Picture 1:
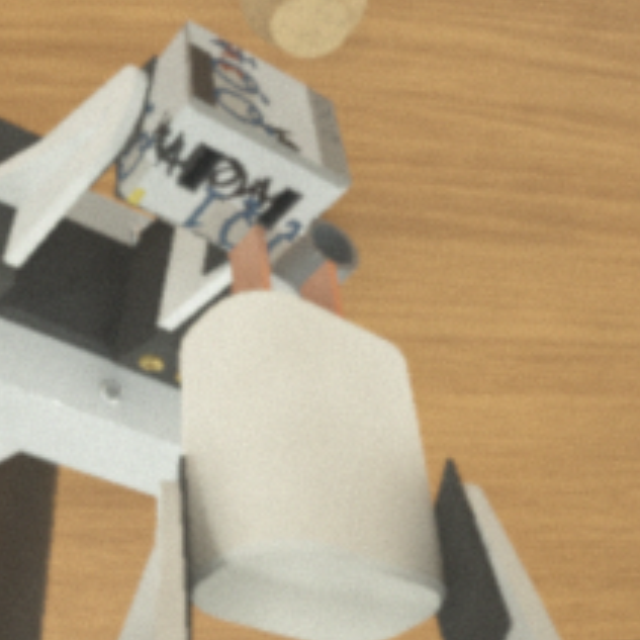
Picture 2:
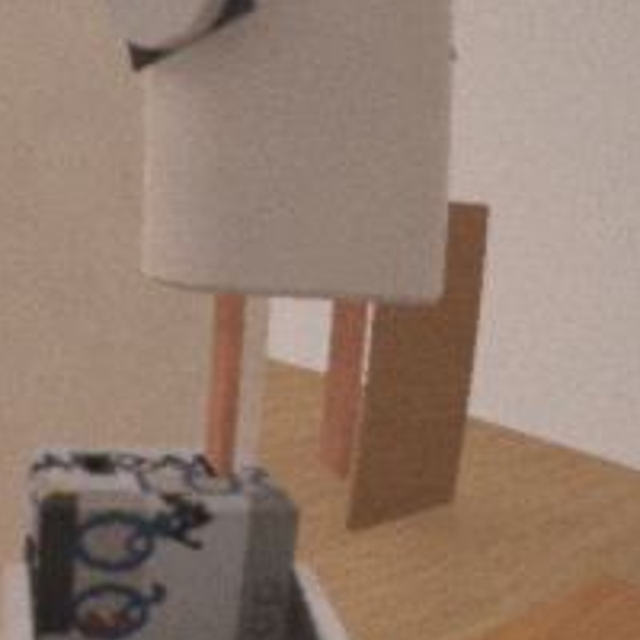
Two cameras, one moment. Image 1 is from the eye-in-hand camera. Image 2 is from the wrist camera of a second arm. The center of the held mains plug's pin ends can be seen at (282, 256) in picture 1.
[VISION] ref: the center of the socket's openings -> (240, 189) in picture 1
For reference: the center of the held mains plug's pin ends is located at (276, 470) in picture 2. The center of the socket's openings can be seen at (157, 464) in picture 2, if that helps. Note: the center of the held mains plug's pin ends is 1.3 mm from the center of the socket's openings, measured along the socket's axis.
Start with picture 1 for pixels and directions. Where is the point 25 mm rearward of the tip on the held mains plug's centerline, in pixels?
(299, 396)

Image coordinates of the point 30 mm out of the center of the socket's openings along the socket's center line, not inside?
(256, 361)

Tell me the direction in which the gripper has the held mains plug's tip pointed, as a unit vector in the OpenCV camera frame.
[0.03, -0.78, 0.62]

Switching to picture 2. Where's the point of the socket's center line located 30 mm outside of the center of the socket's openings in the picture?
(171, 178)

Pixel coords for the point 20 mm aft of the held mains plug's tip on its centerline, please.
(292, 274)

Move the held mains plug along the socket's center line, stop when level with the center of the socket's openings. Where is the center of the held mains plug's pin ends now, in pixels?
(275, 482)

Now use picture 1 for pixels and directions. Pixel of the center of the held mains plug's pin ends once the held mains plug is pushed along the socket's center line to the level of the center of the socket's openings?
(281, 250)

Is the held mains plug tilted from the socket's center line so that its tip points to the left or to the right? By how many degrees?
0.1° left

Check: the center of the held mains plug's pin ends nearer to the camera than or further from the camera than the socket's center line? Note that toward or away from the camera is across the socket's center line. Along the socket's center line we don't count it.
further

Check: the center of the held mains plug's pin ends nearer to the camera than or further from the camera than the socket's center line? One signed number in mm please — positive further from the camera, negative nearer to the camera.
12.1

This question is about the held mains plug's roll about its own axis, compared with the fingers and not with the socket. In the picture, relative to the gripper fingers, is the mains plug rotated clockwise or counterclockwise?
It's rotated clockwise.

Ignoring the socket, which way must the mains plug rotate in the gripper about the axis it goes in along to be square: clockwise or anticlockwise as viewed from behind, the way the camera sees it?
anticlockwise
